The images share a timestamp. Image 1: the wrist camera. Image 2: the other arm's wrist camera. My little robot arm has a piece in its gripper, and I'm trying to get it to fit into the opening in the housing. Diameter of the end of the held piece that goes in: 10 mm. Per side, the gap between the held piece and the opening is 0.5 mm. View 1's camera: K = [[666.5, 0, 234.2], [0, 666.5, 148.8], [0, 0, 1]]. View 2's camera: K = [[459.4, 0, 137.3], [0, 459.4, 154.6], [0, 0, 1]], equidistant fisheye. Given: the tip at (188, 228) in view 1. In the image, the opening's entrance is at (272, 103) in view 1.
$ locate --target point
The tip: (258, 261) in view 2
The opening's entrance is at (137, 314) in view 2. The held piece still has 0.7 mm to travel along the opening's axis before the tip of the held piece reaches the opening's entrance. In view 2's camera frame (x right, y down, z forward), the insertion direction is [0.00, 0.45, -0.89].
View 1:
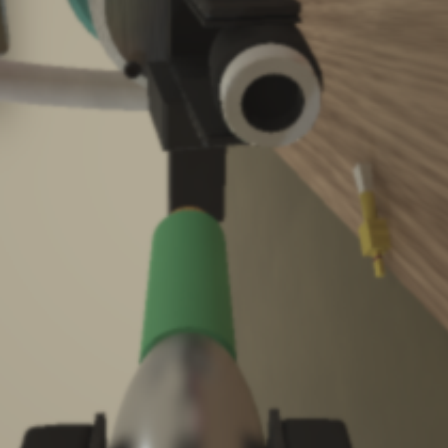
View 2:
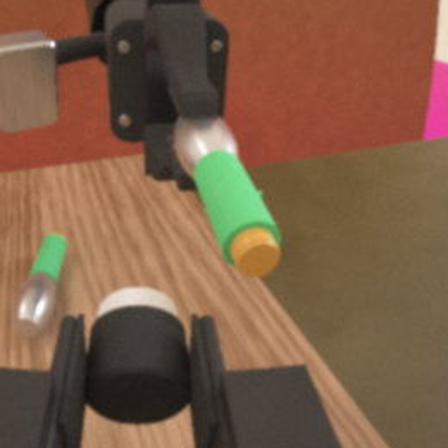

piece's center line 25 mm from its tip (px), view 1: (188, 304)
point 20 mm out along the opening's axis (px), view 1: (288, 154)
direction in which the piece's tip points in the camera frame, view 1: [-0.06, -0.37, 0.93]
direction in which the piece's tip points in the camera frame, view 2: [0.08, 0.46, -0.88]
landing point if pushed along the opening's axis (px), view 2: (259, 263)
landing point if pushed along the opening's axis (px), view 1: (188, 226)

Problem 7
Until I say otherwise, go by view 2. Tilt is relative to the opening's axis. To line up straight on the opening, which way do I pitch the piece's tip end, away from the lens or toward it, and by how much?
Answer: Toward the lens, 2°

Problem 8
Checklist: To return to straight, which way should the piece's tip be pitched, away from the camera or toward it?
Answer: The tip should be pitched 2° toward the camera.

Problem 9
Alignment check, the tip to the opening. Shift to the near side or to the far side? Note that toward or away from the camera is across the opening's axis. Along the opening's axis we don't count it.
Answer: far side

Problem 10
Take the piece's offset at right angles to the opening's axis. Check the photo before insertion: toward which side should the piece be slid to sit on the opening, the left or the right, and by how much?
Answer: The left, 28.4 mm

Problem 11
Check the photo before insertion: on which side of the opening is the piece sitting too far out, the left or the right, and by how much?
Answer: The right, 28.4 mm

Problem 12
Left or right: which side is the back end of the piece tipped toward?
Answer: Left

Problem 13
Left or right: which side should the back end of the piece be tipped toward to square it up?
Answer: Right
